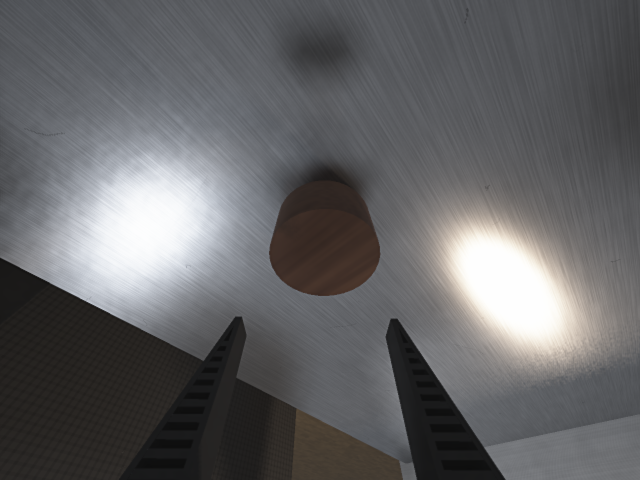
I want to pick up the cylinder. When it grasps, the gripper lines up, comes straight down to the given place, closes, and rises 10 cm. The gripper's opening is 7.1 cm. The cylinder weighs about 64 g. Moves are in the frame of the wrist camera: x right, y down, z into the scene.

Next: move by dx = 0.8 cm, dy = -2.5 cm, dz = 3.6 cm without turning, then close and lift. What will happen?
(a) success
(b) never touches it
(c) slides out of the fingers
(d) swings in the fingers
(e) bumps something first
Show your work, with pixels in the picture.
Open fingertips: (273, 267) and (385, 268)
Their height above the table: 2.4 cm
Way in: clear.
The fingers overlap it by 1.2 cm from their tips.
Width at the pads: 5.7 cm
Once gripped, the pads press on it about 20° from head-on.
Weight: about 64 g
Center of mass: (324, 239), 1.8 cm horizontally from the middle of where it's gripped
The pads can hold that.
Answer: a
